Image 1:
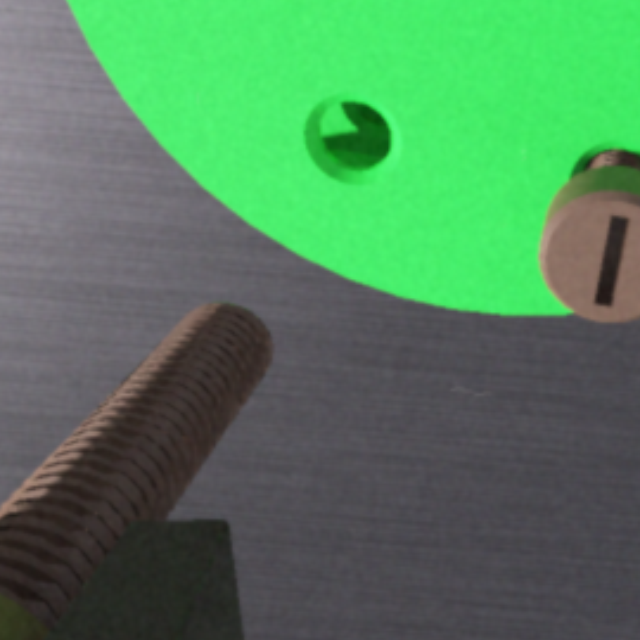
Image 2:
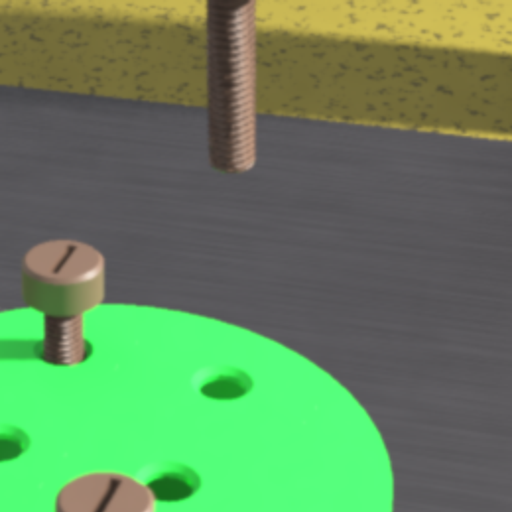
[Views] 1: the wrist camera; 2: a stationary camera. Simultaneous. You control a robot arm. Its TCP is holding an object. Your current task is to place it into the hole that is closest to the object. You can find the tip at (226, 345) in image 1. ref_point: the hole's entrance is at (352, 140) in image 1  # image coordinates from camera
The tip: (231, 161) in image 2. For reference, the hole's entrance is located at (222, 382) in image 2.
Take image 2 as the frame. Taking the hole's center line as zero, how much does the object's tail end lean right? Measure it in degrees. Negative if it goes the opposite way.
-3

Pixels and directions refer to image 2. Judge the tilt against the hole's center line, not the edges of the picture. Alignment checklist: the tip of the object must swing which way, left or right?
left

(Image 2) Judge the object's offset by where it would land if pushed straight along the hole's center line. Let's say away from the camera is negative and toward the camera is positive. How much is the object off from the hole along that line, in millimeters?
-1.8 mm

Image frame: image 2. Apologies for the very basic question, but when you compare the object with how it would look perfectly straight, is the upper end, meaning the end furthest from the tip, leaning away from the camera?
No

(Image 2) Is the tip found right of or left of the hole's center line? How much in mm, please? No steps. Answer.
0.9 mm left

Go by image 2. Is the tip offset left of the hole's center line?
yes
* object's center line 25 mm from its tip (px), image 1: (144, 445)
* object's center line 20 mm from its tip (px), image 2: (231, 93)
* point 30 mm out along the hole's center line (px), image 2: (227, 290)
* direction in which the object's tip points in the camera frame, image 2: [0.09, 0.71, 0.70]
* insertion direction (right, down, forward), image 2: [0.02, 0.79, 0.62]
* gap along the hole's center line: 67.1 mm
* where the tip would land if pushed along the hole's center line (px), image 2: (219, 378)
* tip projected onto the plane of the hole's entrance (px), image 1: (359, 149)

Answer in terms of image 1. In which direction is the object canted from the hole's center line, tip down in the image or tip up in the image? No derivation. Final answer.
down

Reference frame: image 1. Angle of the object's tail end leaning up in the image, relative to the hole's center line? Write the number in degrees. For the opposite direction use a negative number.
8
